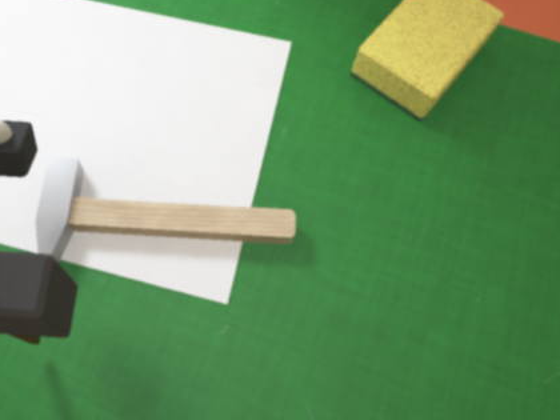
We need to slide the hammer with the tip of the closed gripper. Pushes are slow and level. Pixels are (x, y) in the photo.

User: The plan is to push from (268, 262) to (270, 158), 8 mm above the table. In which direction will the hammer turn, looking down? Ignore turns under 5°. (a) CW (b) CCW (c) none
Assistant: b
